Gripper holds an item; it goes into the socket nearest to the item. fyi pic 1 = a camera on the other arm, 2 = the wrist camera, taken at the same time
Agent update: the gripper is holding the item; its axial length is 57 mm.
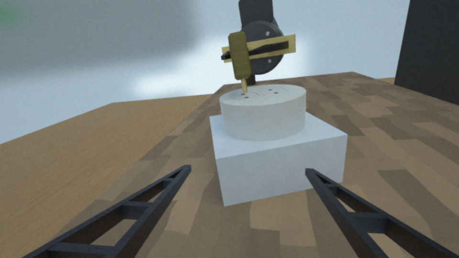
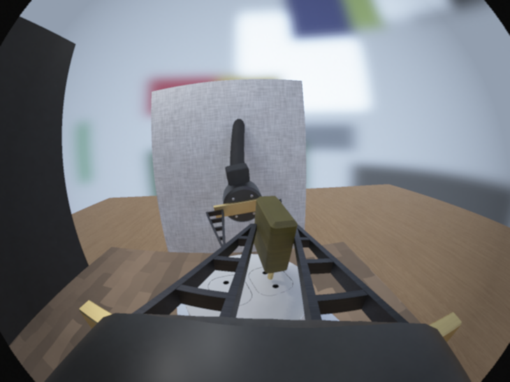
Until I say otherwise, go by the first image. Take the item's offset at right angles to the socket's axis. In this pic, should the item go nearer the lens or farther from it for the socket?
Farther
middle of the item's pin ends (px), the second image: (266, 269)
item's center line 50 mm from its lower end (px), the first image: (237, 44)
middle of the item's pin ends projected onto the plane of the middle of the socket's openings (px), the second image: (266, 274)
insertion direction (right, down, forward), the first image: [0.13, 0.92, 0.38]
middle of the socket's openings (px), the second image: (270, 279)

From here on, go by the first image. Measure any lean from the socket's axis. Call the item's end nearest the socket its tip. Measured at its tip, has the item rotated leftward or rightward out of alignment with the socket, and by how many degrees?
Rightward, 4.1°

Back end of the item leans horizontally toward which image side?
Left
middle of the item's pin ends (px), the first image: (245, 92)

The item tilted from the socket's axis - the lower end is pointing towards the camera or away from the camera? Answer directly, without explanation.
towards

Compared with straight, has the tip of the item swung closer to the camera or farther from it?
closer
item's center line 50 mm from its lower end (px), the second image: (274, 217)
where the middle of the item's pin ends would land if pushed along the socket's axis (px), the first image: (245, 97)

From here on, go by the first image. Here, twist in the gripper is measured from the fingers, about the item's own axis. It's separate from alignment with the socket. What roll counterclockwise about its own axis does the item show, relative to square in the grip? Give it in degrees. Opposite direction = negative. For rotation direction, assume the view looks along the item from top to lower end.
+19.4
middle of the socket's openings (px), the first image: (244, 95)
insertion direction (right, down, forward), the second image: [0.04, 0.98, 0.20]
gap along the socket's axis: 5 mm

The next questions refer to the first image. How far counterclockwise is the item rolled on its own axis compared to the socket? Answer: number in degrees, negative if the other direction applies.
-7.7
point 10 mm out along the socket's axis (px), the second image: (270, 269)

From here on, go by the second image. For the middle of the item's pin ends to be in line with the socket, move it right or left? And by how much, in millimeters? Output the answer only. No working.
right, 3 mm

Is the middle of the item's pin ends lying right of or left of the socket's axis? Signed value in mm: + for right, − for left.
-3
